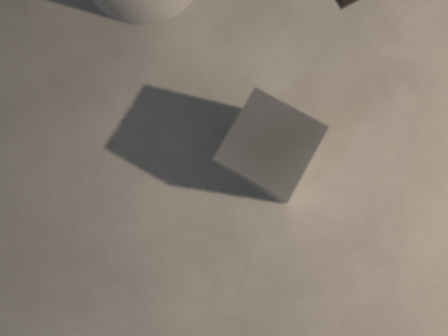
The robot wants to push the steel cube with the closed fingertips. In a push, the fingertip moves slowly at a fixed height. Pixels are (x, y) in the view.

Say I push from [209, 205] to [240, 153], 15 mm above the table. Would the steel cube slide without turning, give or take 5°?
No.
